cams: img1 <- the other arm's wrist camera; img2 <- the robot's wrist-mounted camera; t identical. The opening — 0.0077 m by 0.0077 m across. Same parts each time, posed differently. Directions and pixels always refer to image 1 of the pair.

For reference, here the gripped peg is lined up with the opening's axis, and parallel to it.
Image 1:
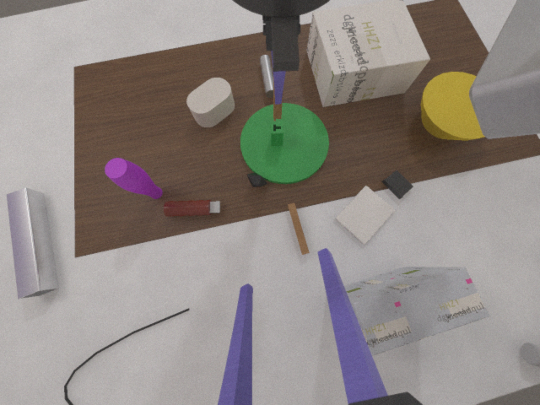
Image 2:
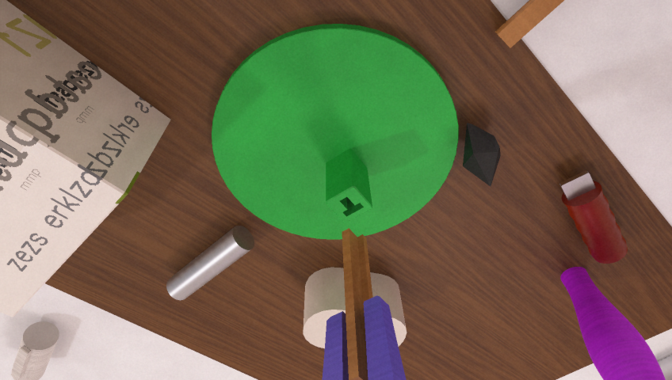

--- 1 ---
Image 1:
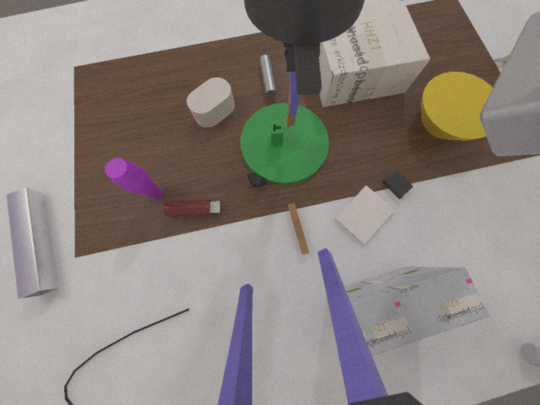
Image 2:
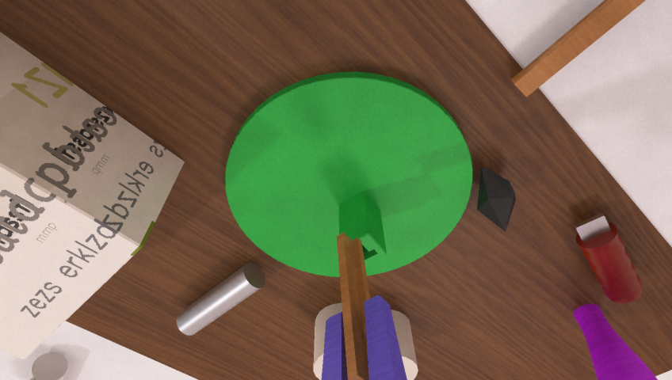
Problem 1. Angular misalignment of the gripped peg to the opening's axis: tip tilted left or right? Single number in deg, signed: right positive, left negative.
0

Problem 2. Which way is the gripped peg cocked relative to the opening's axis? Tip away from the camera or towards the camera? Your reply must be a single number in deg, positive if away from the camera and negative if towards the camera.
3
